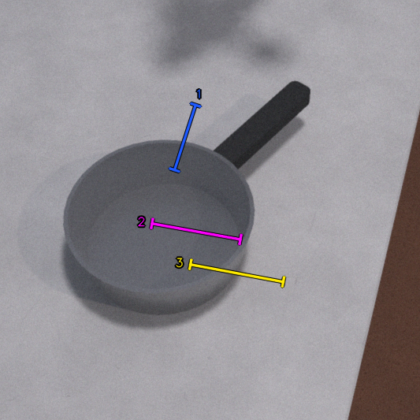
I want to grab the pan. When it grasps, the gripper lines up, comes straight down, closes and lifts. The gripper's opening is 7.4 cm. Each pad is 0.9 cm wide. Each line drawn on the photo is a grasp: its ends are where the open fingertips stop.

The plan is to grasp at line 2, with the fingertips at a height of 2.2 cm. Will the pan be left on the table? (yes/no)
yes
